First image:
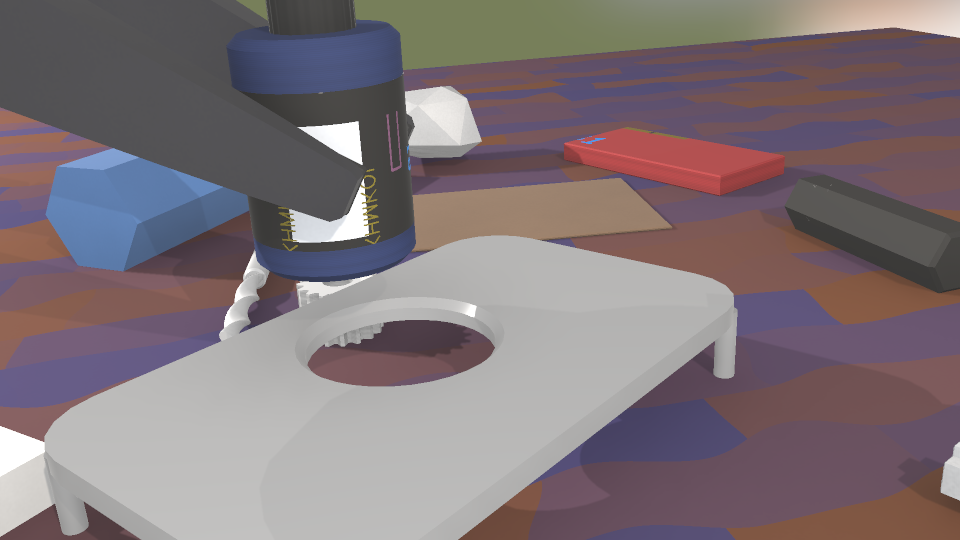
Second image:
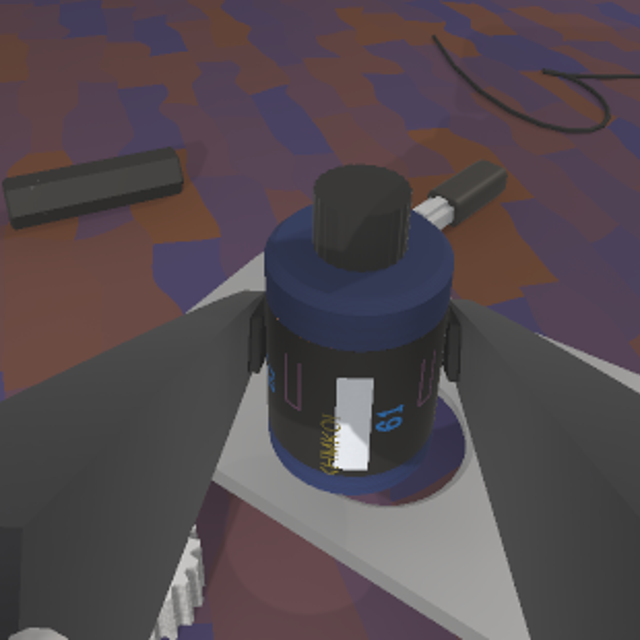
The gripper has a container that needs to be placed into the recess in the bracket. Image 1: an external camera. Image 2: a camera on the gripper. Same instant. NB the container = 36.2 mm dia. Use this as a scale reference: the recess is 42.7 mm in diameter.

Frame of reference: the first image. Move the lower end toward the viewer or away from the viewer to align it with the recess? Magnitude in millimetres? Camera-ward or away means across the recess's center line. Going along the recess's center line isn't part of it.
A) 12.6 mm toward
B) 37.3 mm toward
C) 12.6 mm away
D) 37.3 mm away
A
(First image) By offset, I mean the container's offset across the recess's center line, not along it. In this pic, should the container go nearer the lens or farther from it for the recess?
Nearer
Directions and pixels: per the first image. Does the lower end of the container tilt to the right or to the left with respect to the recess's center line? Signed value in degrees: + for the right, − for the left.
0
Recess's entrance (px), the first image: (400, 337)
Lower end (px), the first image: (337, 255)
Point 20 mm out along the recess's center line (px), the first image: (392, 253)
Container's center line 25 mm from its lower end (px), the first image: (326, 148)
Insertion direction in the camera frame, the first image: [0.05, 0.93, 0.35]
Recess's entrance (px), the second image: (383, 423)
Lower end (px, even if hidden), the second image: (350, 427)
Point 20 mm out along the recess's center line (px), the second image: (387, 365)
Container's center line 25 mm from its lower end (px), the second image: (354, 343)
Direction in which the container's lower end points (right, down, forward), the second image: [-0.04, 0.88, 0.47]
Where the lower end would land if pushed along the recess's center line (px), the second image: (348, 475)
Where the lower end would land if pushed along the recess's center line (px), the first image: (344, 320)
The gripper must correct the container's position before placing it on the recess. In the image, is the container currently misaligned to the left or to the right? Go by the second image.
To the left
